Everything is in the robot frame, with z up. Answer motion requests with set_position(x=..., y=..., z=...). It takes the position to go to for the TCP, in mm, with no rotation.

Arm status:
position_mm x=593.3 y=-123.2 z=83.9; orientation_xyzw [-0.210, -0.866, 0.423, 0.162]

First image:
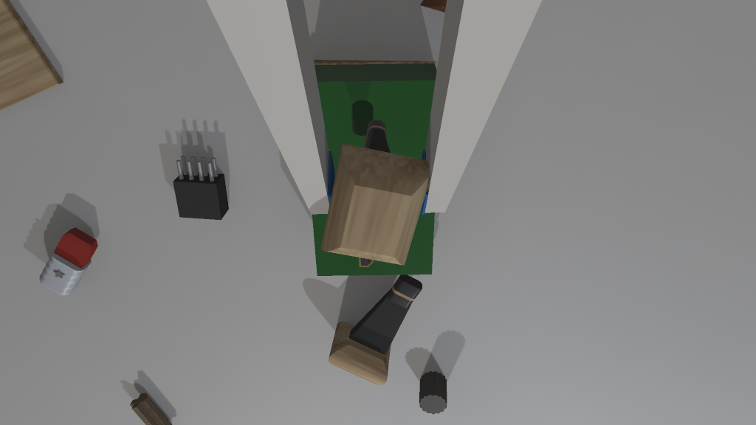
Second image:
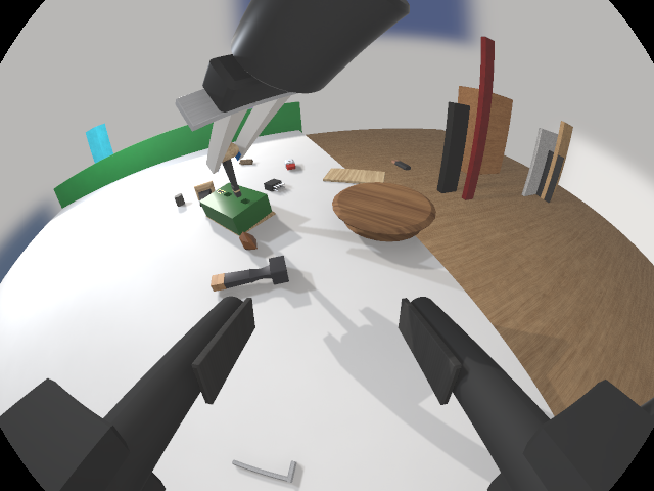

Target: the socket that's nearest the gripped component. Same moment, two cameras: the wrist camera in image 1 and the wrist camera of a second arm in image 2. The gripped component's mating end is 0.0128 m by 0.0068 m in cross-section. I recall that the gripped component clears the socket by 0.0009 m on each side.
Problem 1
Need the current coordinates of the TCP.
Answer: x=593.3 y=-123.2 z=83.9
